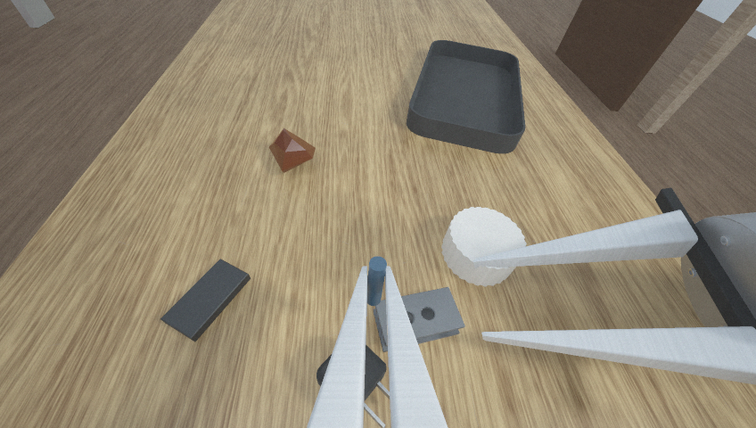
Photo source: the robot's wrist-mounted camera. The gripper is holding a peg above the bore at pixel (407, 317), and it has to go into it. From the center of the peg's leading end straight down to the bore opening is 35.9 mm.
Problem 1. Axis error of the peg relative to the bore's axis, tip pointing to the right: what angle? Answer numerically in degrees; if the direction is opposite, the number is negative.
2
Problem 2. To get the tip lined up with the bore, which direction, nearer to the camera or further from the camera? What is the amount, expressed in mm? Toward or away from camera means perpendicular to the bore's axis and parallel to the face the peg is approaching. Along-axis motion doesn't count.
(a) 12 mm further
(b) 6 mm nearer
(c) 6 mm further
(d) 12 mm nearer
a
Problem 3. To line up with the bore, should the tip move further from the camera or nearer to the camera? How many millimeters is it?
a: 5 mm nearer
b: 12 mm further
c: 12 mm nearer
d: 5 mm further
b
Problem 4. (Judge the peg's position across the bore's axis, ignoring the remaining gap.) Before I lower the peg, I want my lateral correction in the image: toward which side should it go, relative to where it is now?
The right.
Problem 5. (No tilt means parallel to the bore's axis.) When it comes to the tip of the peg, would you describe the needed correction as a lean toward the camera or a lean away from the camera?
Away
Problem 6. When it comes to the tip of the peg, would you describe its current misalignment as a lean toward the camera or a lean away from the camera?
Toward
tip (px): (373, 299)
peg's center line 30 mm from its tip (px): (377, 267)
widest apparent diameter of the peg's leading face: 15 px
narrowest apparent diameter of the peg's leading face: 14 px
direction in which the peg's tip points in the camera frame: [-0.08, 0.68, 0.73]
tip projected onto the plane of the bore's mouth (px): (368, 323)
